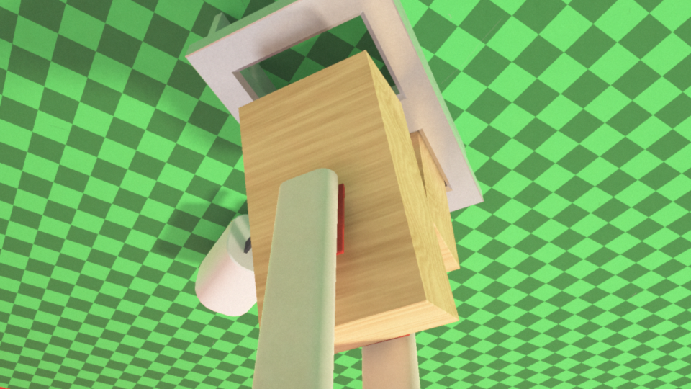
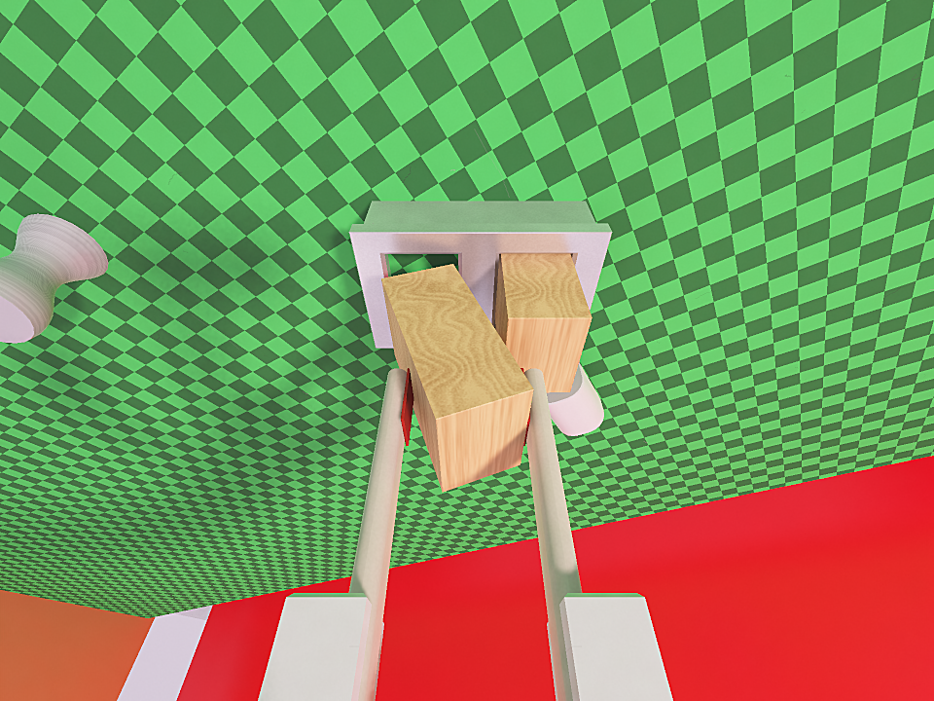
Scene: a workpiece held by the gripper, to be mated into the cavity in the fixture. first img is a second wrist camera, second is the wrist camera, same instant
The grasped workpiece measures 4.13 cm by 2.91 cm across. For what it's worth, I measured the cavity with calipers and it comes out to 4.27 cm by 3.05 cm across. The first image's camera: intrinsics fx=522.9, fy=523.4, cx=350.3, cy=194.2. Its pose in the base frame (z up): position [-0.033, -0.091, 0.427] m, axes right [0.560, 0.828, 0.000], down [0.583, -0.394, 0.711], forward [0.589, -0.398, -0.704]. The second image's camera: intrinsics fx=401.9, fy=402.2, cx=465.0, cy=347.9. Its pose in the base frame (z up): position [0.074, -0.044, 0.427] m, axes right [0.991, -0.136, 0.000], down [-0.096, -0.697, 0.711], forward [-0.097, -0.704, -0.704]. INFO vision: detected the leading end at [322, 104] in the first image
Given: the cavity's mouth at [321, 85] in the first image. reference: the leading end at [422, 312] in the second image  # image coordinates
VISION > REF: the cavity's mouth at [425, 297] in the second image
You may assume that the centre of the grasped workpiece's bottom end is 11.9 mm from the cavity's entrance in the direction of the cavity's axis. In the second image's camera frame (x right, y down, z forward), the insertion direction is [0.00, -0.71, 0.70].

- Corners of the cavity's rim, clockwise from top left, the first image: [238, 74], [360, 17], [400, 96], [288, 141]
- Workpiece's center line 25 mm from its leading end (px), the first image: [335, 175]
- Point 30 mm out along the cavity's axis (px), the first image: [316, 145]
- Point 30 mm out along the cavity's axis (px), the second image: [419, 344]
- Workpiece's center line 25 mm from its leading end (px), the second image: [439, 350]
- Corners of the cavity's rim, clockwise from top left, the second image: [384, 256], [458, 256], [459, 332], [396, 332]
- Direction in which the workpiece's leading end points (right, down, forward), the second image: [-0.35, -0.65, 0.67]
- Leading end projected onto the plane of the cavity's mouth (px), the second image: [424, 294]
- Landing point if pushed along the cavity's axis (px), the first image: [324, 83]
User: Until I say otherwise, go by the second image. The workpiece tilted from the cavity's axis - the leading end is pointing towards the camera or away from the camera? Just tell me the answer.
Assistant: Away
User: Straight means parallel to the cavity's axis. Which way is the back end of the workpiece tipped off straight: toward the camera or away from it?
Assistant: The back end is tipped toward the camera.
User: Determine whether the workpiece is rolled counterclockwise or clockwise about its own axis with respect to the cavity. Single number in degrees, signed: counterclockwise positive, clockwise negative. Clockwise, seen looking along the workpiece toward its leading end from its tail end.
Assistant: 0
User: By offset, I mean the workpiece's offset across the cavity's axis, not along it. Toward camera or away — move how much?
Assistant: 1 mm away from the camera.
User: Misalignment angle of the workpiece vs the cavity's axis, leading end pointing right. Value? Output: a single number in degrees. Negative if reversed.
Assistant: -20
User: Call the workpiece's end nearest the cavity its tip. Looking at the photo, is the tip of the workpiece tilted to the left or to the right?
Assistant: To the left.
